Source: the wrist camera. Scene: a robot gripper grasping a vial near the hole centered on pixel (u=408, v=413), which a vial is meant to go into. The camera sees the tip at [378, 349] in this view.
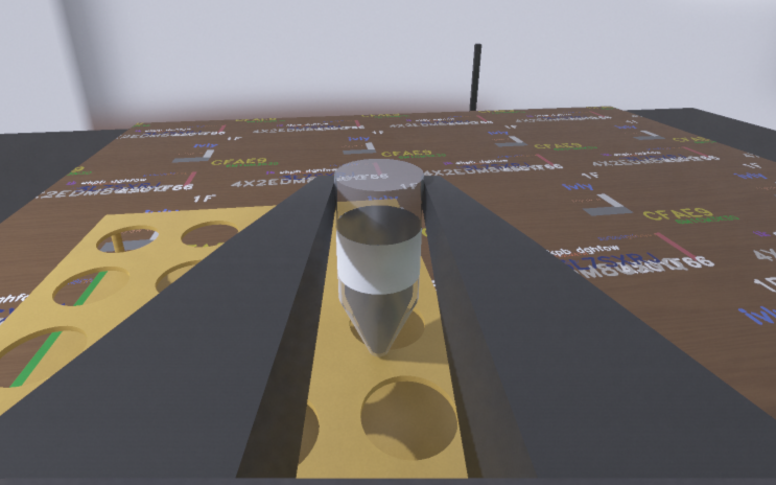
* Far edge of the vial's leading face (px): [379, 343]
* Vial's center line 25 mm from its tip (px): [378, 290]
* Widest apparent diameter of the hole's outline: 98 px
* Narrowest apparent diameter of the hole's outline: 83 px
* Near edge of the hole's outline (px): [410, 460]
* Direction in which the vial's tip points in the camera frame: [0.00, 0.93, 0.37]
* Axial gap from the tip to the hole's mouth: 2.2 mm
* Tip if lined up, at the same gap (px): [409, 408]
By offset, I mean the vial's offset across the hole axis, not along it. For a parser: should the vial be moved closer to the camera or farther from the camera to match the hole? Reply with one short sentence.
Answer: It should be moved closer to the camera.
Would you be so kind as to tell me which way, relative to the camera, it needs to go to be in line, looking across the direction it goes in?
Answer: Toward the camera
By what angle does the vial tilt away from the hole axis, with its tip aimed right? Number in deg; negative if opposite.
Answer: 0.0
